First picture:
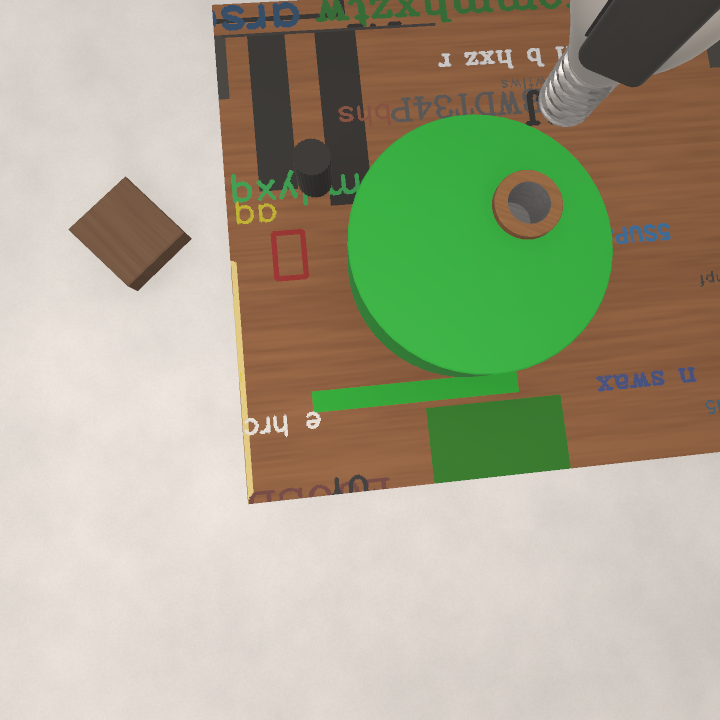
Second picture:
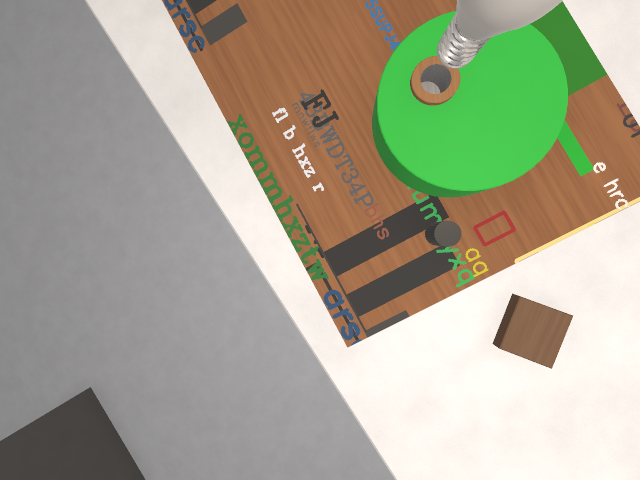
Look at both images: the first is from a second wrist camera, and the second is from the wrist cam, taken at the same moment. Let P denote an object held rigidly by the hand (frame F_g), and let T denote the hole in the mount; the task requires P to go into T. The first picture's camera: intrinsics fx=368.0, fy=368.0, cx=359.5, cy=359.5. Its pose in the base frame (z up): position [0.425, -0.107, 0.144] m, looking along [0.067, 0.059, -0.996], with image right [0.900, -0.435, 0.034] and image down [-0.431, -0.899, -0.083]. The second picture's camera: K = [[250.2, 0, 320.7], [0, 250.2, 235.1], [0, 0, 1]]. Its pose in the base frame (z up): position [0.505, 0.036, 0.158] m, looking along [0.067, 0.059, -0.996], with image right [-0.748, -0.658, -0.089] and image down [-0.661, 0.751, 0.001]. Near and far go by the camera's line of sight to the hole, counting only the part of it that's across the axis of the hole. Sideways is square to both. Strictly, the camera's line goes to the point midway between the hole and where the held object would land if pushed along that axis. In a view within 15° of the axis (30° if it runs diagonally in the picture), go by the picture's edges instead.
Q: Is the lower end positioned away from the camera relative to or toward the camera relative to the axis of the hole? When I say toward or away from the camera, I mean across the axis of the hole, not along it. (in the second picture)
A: Toward
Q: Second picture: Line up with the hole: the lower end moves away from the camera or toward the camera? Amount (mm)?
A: 14 mm away
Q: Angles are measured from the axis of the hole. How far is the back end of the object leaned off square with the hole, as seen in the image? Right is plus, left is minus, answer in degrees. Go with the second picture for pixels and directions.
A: 4°
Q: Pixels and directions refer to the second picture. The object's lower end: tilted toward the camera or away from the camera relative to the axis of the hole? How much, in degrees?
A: 3° toward
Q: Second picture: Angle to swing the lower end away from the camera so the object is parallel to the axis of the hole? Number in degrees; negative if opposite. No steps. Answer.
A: 3
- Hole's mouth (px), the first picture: [529, 202]
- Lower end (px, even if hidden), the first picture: [564, 100]
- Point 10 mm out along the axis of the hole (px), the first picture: [542, 189]
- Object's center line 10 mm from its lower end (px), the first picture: [585, 75]
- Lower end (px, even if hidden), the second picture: [454, 51]
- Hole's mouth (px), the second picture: [435, 79]
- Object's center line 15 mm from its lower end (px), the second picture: [475, 22]
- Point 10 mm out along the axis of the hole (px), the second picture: [442, 67]
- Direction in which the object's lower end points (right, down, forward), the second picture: [0.00, 0.00, 1.00]
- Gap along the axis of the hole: 40 mm
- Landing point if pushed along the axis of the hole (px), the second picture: [425, 99]
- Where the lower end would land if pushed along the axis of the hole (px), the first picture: [507, 177]
